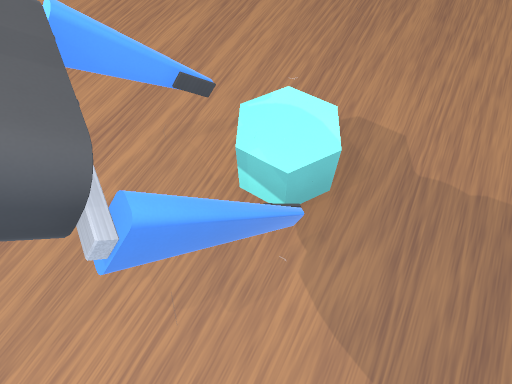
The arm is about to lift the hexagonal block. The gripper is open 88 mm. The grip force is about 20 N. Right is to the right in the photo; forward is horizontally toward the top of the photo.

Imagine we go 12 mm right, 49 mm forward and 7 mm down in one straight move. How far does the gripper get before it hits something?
About 25 mm
